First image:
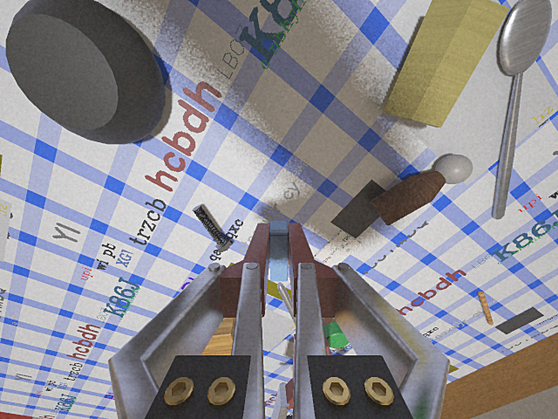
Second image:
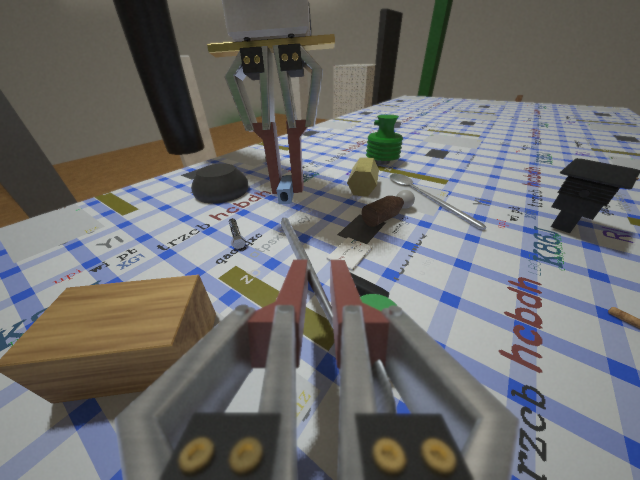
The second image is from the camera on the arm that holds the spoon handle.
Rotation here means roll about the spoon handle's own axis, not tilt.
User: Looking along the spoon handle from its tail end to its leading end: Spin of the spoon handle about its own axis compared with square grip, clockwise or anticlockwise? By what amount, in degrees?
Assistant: Clockwise, 18.3 degrees

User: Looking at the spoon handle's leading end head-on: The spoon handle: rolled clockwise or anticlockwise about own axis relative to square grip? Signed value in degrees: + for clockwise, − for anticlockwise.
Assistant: -18.3
